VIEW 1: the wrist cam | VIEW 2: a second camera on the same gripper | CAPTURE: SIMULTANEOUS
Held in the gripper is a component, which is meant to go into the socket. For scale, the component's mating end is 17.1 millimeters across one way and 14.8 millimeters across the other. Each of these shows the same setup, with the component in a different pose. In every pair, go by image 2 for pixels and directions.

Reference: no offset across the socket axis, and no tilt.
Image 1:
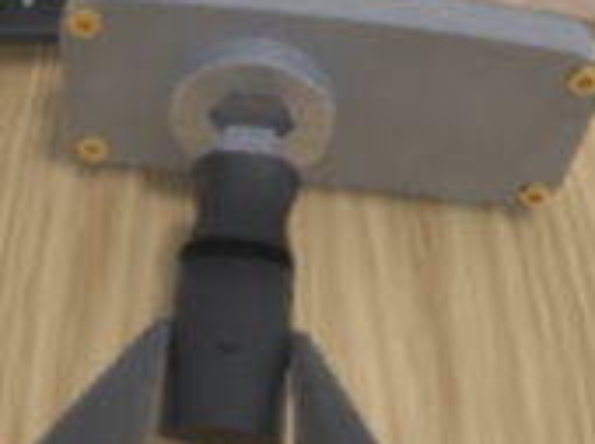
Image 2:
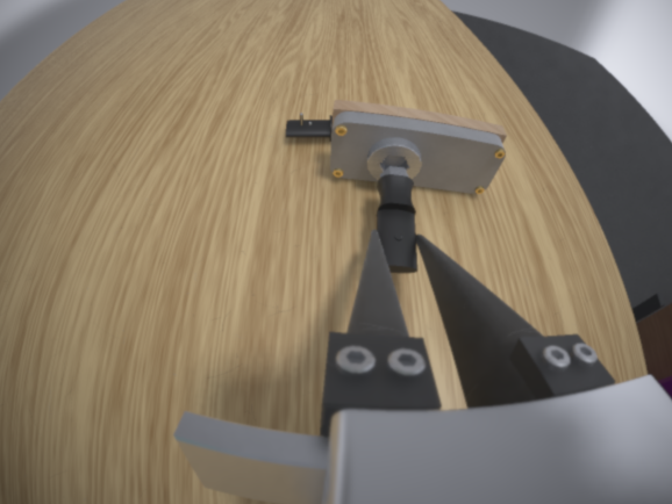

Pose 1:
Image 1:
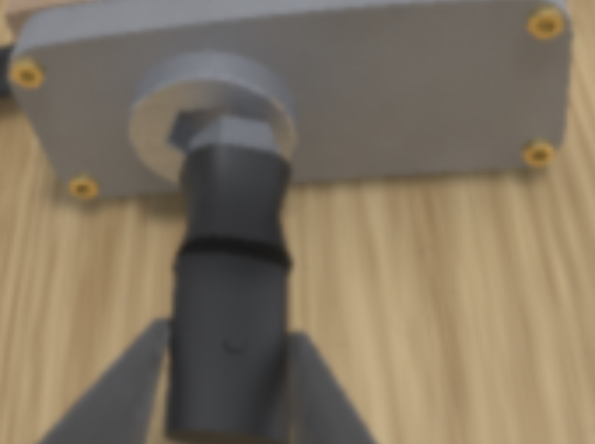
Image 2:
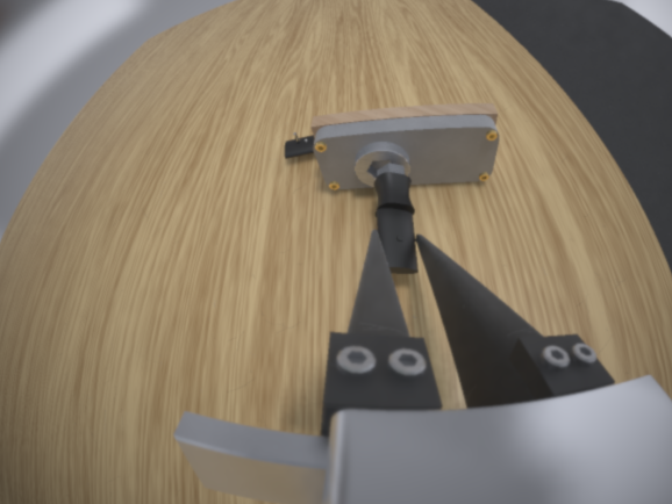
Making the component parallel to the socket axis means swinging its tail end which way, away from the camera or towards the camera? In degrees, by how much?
2° towards

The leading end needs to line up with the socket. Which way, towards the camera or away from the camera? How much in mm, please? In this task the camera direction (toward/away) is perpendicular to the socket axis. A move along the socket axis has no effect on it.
1.5 mm away

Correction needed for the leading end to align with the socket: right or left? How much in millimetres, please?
5.3 mm left
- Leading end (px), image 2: (391, 172)
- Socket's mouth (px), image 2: (382, 170)
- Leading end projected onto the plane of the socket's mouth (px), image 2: (391, 168)

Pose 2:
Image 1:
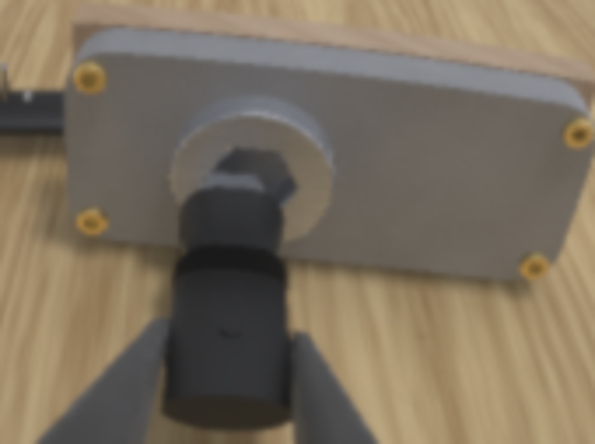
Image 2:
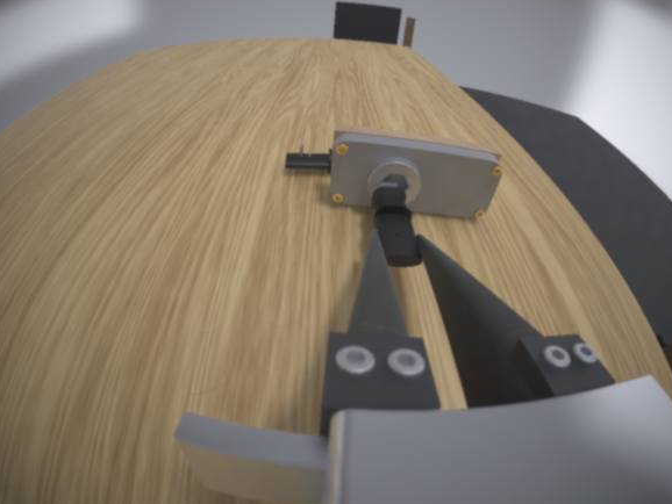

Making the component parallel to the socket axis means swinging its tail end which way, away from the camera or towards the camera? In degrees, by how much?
4° away

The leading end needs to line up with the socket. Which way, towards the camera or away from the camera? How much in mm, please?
3.8 mm towards

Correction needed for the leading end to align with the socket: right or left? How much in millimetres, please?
4.7 mm right
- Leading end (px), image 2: (387, 192)
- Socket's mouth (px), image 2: (394, 185)
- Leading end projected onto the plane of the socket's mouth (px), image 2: (387, 191)

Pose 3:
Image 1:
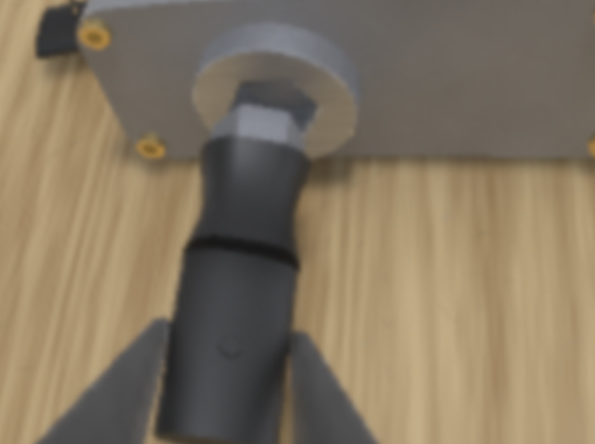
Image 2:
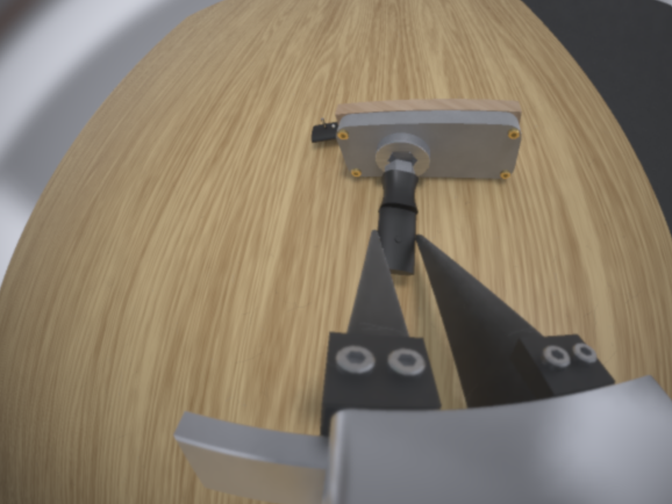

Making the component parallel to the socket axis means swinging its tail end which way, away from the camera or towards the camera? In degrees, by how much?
4° towards

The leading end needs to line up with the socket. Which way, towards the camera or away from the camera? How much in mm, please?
3.8 mm away

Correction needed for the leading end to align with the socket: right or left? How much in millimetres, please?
0.9 mm right
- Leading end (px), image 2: (400, 168)
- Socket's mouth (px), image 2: (402, 161)
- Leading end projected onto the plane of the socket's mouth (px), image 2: (401, 156)

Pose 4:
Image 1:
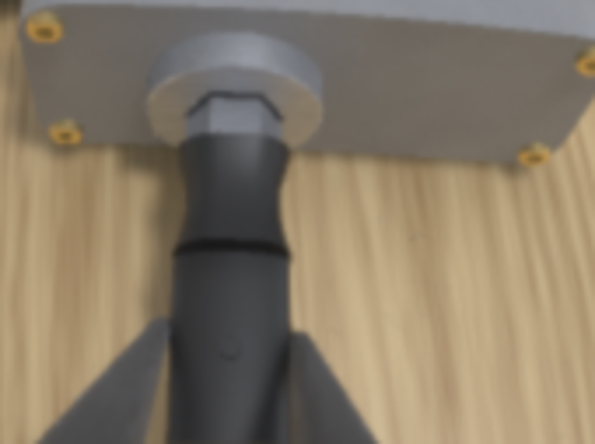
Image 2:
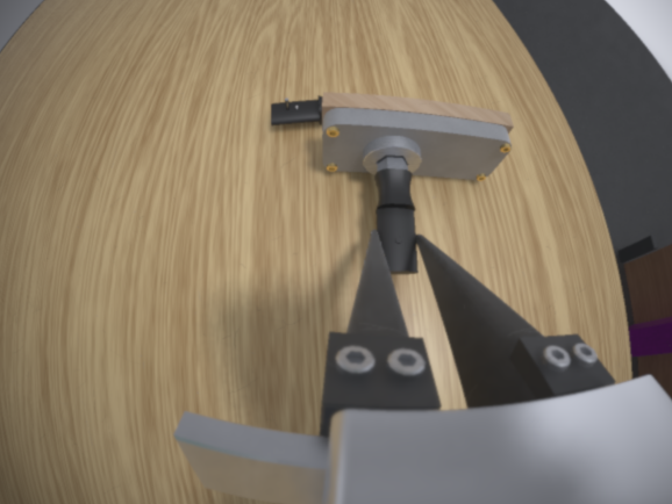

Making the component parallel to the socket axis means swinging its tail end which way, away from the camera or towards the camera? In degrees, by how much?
0°

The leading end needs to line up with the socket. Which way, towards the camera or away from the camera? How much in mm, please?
0.1 mm towards

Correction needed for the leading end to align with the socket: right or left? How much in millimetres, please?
0.0 mm
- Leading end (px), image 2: (392, 164)
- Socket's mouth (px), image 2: (392, 163)
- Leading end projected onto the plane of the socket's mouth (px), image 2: (392, 163)
